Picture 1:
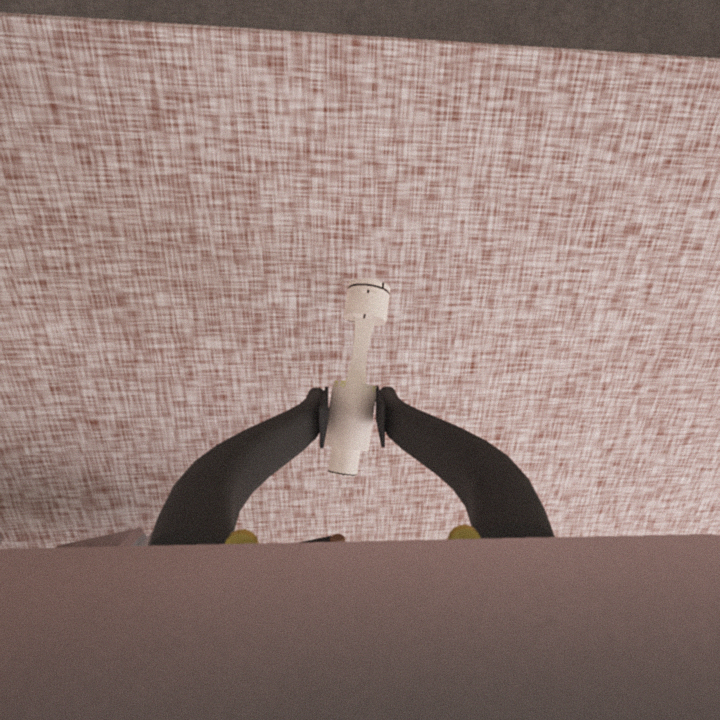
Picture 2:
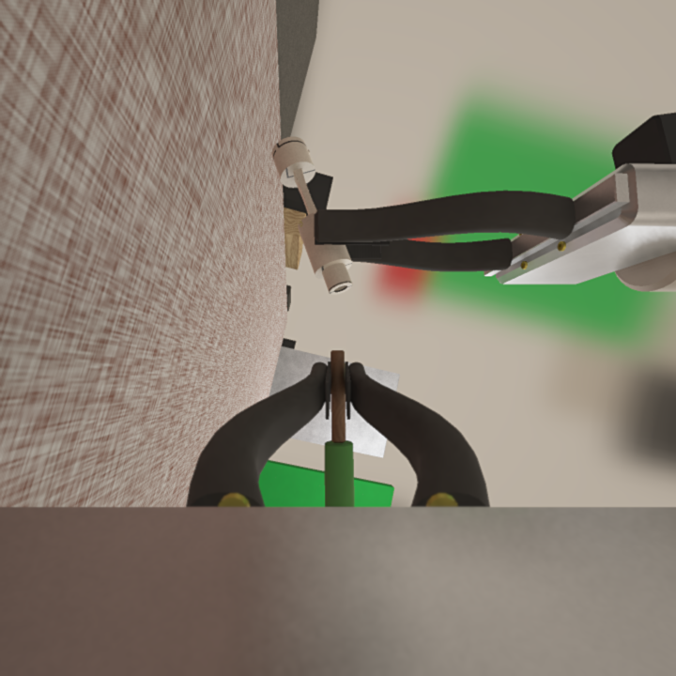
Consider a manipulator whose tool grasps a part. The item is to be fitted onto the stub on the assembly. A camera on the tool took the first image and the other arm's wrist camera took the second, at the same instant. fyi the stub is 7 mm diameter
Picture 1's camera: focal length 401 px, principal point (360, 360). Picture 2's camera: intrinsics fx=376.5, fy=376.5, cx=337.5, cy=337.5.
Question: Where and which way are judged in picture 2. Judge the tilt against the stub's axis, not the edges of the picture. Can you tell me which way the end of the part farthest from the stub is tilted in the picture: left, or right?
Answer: Left
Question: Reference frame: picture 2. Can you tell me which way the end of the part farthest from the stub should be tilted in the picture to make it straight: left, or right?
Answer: Right
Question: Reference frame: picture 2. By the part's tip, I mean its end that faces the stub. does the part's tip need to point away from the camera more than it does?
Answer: yes
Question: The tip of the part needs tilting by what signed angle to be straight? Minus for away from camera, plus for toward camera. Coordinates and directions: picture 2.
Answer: -8°
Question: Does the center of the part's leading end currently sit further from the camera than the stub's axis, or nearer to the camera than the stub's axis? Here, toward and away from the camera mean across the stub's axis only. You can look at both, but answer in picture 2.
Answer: further
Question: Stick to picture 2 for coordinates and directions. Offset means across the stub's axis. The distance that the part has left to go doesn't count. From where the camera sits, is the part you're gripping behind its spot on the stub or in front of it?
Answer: Behind
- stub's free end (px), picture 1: (337, 537)
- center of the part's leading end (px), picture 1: (342, 473)
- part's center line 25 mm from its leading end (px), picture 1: (350, 416)
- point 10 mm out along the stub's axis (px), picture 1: (337, 516)
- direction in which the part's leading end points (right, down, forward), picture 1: [-0.14, 0.98, -0.17]
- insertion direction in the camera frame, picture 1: [0.01, 0.99, 0.15]
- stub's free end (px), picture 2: (337, 350)
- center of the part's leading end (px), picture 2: (340, 288)
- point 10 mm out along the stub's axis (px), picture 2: (337, 330)
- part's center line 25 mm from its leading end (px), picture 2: (324, 246)
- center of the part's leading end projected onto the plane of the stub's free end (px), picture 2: (341, 350)
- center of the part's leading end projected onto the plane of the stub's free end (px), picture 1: (343, 540)
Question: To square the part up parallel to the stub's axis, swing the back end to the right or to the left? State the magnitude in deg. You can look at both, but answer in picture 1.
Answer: 10° left
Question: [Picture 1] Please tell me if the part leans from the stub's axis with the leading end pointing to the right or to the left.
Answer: left
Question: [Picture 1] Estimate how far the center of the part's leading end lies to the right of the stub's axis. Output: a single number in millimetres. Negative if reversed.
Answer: +2.6
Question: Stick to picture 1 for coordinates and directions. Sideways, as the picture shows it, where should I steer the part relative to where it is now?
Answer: Further left
